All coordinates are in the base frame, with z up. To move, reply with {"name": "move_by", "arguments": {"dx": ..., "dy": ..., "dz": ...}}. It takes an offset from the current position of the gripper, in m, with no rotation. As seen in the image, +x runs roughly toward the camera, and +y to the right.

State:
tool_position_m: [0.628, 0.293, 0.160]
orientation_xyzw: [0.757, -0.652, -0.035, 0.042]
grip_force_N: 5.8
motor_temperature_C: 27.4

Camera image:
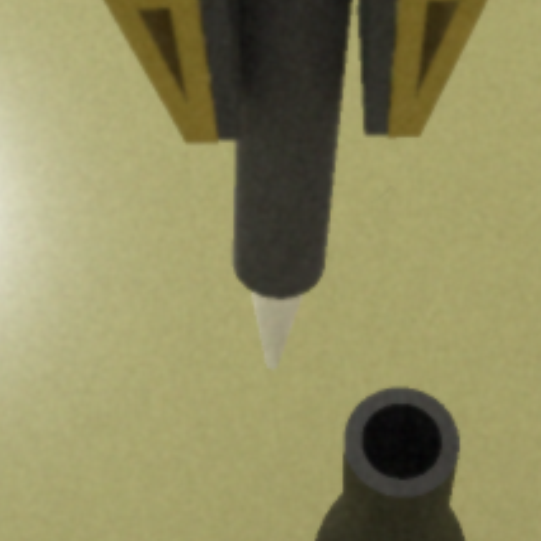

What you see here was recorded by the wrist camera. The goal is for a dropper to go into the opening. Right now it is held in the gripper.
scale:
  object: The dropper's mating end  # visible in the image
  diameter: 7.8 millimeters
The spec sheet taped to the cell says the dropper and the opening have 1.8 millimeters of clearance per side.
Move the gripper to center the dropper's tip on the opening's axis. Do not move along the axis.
{"name": "move_by", "arguments": {"dx": 0.000, "dy": 0.018, "dz": 0.000}}
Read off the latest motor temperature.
27.4 C
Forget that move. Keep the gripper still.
{"name": "move_by", "arguments": {"dx": 0.000, "dy": 0.000, "dz": 0.000}}
